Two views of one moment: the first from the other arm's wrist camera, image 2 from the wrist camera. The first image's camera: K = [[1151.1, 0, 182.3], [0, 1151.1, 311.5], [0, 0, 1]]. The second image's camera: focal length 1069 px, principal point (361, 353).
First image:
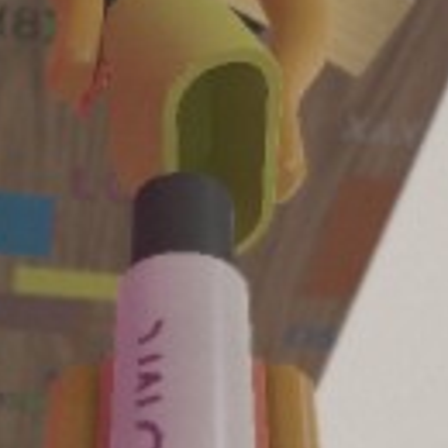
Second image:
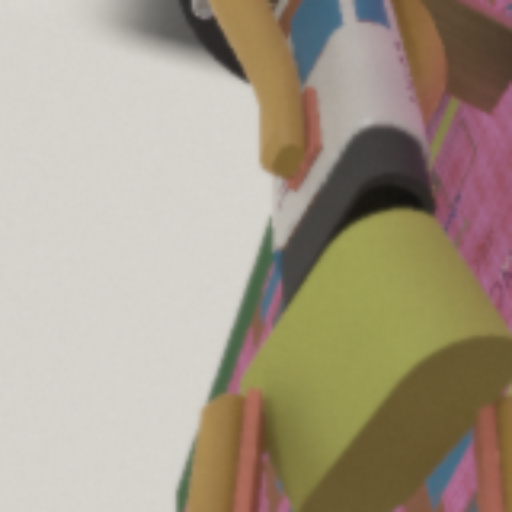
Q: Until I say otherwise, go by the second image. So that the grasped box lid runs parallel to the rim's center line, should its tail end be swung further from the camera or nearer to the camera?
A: Nearer
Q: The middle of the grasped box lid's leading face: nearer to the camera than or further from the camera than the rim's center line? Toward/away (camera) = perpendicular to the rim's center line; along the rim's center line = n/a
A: Nearer
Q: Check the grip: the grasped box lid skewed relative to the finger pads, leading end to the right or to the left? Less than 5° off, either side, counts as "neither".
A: Left
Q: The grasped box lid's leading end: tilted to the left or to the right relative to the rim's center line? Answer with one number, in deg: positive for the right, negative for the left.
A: -18
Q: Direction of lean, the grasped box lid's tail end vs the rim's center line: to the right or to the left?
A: Right
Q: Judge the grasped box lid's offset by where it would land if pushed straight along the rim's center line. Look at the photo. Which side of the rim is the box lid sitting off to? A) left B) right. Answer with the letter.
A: A
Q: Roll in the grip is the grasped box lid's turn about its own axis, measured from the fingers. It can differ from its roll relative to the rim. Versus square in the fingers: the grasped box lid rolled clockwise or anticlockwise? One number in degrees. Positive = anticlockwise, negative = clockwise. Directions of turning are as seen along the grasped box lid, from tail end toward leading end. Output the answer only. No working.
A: -33
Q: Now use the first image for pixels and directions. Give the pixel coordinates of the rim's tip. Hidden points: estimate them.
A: (182, 267)
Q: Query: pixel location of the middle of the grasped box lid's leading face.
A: (221, 165)
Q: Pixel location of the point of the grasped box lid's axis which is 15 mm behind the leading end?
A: (170, 97)
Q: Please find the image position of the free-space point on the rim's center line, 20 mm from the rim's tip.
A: (182, 148)
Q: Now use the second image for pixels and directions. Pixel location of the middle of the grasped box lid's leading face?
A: (338, 316)
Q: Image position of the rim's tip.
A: (357, 264)
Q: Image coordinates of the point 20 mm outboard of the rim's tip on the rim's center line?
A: (371, 368)
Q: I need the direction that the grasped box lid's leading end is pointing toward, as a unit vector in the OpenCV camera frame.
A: [-0.41, -0.74, 0.54]
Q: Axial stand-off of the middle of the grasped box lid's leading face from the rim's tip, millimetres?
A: 15.1 mm
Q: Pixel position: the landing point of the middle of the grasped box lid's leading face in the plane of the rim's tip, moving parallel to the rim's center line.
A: (330, 241)
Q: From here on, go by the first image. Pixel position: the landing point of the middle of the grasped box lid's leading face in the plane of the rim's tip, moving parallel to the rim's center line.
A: (225, 257)
